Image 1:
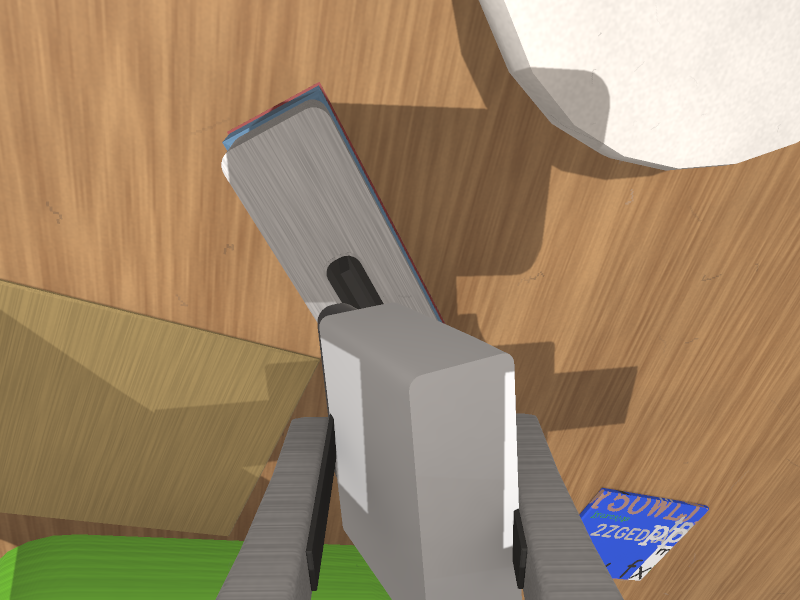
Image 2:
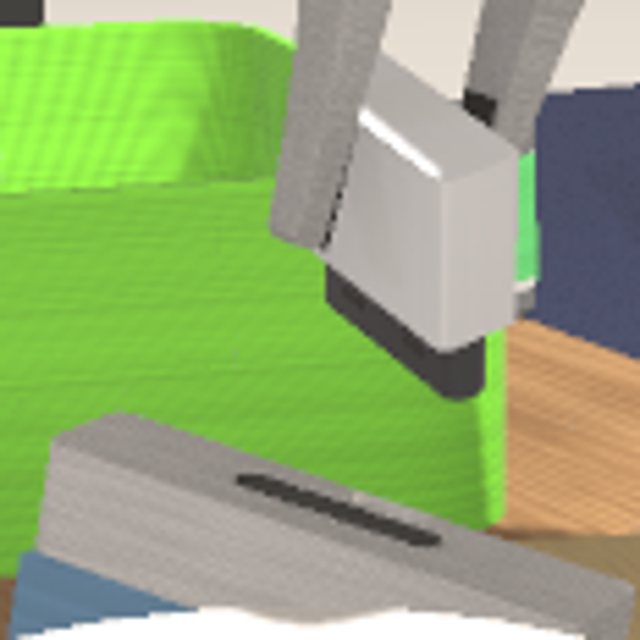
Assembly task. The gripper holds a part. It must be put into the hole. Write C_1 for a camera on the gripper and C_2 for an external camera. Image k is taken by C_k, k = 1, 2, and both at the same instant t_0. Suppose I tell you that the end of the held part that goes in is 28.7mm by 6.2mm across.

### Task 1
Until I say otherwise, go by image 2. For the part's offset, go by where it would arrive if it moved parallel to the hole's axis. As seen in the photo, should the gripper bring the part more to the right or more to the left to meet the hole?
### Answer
It should bring it more to the left.
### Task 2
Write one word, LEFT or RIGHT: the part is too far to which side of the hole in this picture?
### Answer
RIGHT
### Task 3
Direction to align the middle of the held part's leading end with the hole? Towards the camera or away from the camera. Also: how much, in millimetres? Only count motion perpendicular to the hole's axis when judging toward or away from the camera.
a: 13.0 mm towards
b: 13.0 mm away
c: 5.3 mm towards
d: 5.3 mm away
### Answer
c
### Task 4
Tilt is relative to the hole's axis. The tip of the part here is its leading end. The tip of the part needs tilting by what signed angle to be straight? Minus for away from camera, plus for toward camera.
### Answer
+19°
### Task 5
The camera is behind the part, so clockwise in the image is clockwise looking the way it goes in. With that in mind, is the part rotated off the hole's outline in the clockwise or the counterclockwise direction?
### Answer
It's rotated off in the clockwise direction.
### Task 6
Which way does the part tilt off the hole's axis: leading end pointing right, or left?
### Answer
Right
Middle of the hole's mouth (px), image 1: (375, 324)
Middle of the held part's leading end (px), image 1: (345, 395)
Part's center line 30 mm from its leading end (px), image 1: (447, 488)
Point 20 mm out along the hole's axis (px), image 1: (389, 379)
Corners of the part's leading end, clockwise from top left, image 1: (314, 307), (354, 299), (372, 474), (335, 486)
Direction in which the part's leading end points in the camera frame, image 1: [-0.45, -0.19, 0.87]
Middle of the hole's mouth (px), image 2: (337, 510)
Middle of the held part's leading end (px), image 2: (403, 343)
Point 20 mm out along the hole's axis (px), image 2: (363, 360)
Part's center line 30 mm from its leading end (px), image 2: (404, 142)
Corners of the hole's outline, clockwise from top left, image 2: (225, 481), (250, 470), (450, 539), (426, 551)
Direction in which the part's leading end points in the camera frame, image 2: [0.02, 0.82, 0.57]
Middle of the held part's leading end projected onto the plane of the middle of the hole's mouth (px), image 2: (374, 502)
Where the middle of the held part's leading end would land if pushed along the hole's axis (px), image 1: (337, 333)
